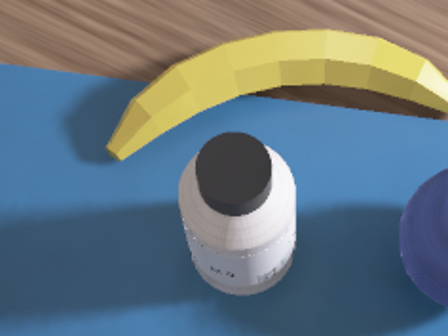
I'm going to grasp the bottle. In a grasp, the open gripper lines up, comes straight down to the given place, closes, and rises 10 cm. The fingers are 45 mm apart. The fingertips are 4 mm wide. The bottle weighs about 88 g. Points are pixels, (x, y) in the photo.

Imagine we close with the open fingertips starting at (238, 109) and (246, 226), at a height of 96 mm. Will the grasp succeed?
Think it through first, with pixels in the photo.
Way in: clear.
Between the pads: nothing. They close 4 mm short of it.
Answer: No.
